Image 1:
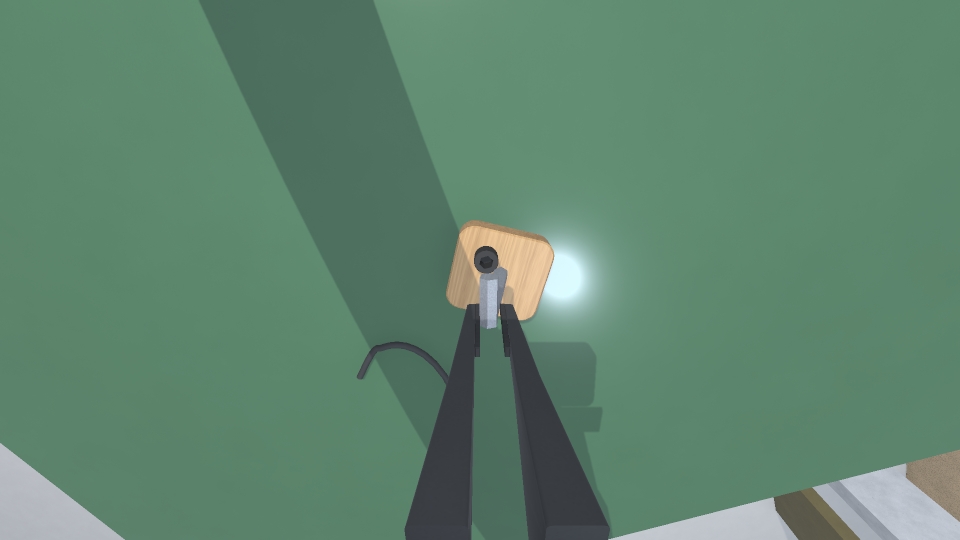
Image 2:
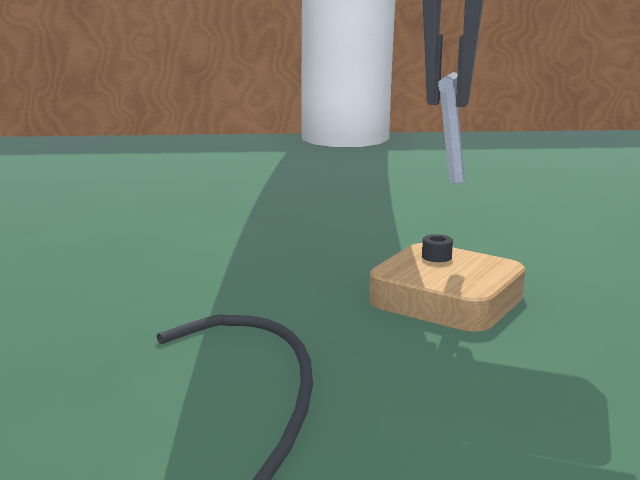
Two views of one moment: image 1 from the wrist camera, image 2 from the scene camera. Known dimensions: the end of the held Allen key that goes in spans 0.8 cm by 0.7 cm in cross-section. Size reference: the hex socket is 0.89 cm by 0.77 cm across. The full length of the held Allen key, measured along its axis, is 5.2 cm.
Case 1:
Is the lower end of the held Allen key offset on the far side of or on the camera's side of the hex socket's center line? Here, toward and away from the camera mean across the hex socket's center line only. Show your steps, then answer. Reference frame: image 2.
Image 2: tip at x=457, y=182, hex socket at x=437, y=238
Image 1: tip at x=500, y=273, hex socket at x=486, y=262
Let g be the gap along the axis, d the offset away from image 2's camera, and s the offset to the right in image 2
s ≈ 8.0 mm
In image 2 it looks 28.4 mm out along the axis: 0.94 g + 0.33 d = 28.4
In image 1 it looks 6.1 mm out along the axis: 0.36 g - 0.93 d - 0.13 s = 6.1
Solving: g = 29.0 mm, d = 3.5 mm
Final answer: far side
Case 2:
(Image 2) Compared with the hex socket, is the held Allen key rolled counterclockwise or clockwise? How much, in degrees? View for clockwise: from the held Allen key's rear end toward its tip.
counterclockwise, 13 degrees
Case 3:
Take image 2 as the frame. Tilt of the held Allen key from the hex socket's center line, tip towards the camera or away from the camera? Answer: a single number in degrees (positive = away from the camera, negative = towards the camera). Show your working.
If it were straight, the held Allen key would be seen about 75° from end-on
It's seen about 78° from end-on
Its rear end leans 78 - 75 = 3° away from the camera, so its tip points towards the camera
Final answer: -3
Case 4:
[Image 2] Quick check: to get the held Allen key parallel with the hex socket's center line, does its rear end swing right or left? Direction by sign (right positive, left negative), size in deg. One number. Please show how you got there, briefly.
Tip at x=457, y=182
50 mm back along its center line: x=447, y=80
If it were straight, that would be at x=463, y=80
The difference has a component of 16.0 px left
At about 2.12 px/mm, that's 16.0 / 2.12 = 7.5 mm
Its rear end leans asin(7.5 / 50) = 9° that way, so its tip points right
Final answer: 9
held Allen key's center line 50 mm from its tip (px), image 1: x=488, y=317
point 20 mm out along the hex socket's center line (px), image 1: x=486, y=275
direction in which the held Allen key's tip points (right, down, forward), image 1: [0.16, -0.35, 0.92]
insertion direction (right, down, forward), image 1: [0.00, -0.38, 0.93]
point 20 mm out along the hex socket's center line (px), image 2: x=439, y=200
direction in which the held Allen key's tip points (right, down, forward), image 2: [0.14, 0.96, 0.25]
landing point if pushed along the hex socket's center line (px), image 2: x=454, y=237
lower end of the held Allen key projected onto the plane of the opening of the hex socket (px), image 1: x=498, y=255
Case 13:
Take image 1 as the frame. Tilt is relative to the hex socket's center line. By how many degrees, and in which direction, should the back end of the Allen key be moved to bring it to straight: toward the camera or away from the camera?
3°, away from the camera
